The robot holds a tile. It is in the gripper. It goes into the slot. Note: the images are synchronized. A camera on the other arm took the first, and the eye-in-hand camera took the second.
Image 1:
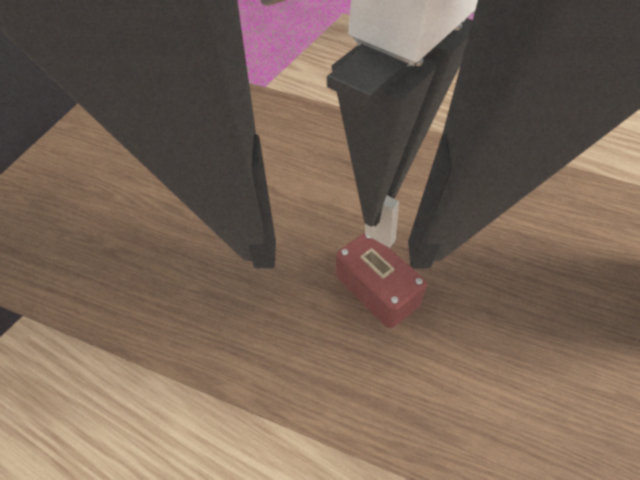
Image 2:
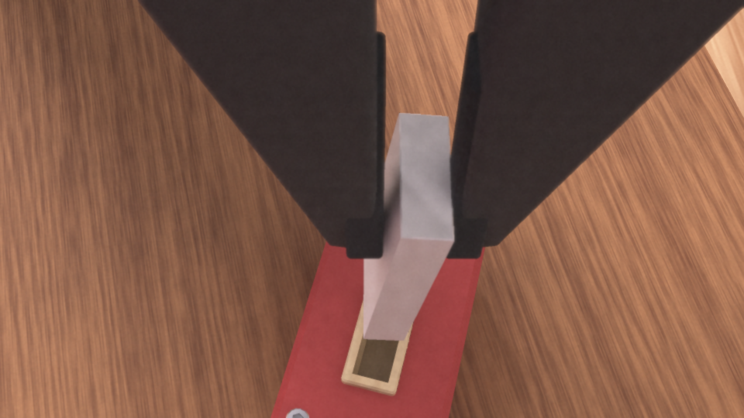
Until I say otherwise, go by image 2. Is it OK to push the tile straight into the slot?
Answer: No. Tilt the tile's top 6 deg left, pivoting on its lower end. Turn it 14 deg clockwise, as seen from its top. Shift the tile 0.7 mm right and 1.5 mm to the far side. Then guide it straight in.
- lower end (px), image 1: (380, 237)
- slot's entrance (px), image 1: (377, 262)
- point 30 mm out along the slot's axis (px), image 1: (381, 235)
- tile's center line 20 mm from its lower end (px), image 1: (381, 219)
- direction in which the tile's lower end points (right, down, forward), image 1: [0.07, 0.55, 0.83]
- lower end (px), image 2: (383, 288)
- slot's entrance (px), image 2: (382, 333)
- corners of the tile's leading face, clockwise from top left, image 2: (364, 238), (402, 240), (403, 341), (363, 339)
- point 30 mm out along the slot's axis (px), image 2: (389, 272)
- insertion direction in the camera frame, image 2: [-0.03, 0.47, 0.88]
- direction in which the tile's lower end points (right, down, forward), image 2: [-0.13, 0.45, 0.89]
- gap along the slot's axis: 26.4 mm
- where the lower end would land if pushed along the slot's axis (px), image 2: (377, 340)
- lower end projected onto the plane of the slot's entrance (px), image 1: (376, 260)

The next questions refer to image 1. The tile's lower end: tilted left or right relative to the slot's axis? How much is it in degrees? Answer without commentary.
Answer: right, 4 deg

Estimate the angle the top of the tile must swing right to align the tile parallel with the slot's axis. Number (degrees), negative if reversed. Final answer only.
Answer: +4
